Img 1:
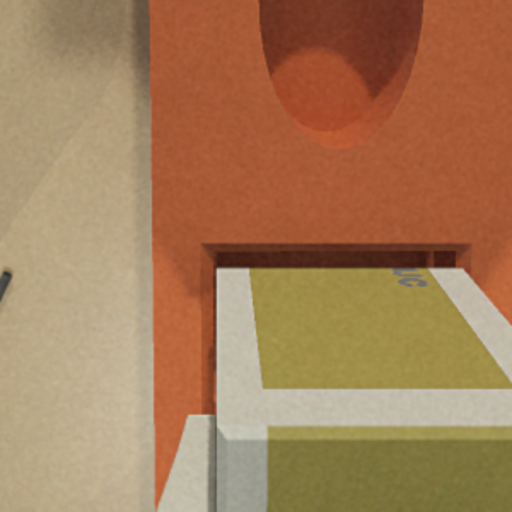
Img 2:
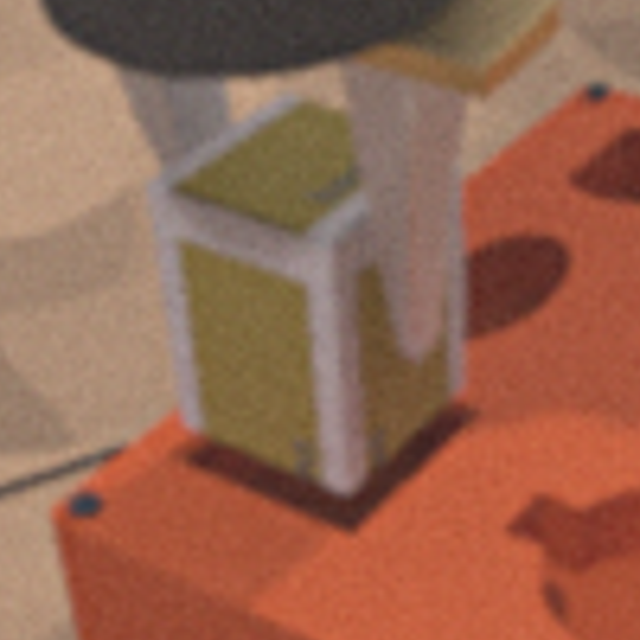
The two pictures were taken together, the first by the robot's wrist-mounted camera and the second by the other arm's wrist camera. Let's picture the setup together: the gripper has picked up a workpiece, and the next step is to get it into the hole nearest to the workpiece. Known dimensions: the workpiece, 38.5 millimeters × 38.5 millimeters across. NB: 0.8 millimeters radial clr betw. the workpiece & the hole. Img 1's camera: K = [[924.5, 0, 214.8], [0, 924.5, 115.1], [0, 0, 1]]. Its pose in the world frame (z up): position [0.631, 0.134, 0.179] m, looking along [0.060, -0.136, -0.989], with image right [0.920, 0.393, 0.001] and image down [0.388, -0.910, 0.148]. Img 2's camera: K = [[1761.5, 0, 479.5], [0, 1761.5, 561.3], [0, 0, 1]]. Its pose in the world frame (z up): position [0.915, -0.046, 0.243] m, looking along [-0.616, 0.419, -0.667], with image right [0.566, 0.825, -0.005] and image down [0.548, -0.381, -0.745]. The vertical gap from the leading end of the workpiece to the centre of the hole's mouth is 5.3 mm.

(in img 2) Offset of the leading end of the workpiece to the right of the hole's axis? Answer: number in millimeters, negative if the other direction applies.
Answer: 0.1

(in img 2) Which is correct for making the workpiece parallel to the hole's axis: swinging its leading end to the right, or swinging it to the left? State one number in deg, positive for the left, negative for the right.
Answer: 0

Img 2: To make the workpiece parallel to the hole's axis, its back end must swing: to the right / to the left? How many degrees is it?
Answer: 0 degrees

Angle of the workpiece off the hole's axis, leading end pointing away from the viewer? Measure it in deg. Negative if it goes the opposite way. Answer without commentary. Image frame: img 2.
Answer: 0

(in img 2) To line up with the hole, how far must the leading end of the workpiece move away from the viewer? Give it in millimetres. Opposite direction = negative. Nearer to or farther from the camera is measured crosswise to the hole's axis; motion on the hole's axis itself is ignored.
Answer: -0.5
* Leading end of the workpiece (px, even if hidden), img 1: (336, 383)
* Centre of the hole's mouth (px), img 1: (333, 371)
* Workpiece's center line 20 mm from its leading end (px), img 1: (355, 445)
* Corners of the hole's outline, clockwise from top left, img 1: (213, 254), (459, 254), (450, 483), (213, 484)
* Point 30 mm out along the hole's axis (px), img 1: (362, 466)
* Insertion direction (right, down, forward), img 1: [0.00, -0.15, 0.99]
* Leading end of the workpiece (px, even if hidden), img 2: (325, 409)
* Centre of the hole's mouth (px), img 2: (327, 433)
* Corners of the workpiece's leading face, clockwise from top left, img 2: (190, 428), (305, 334), (457, 391), (347, 493)
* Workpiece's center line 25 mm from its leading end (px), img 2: (316, 299)
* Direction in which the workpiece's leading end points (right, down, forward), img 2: [0.01, 0.75, 0.67]
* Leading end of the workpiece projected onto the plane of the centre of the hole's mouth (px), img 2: (327, 431)
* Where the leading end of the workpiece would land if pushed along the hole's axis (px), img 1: (332, 369)

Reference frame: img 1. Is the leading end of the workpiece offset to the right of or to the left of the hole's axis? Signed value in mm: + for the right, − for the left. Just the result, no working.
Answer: -0.1
